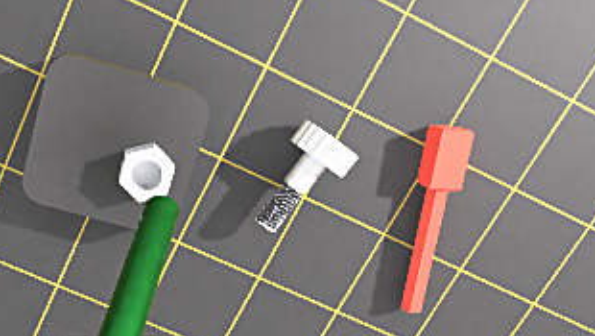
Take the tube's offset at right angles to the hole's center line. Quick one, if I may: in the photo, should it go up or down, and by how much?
Up, 2.9 mm
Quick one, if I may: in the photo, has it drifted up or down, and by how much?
Down, 2.9 mm
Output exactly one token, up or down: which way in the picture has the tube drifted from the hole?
down
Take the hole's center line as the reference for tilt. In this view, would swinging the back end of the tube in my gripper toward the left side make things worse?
Yes
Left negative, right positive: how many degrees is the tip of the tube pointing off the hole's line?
15°
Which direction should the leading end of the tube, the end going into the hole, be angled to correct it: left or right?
left
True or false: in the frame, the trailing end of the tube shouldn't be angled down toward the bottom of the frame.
True
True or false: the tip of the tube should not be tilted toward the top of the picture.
True
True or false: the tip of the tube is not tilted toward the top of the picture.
False
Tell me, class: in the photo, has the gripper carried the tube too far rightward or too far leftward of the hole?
It has carried it too far rightward.
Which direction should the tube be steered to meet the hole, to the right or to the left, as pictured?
It should be steered to the left.
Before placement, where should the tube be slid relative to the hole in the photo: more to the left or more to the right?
It should be slid more to the left.
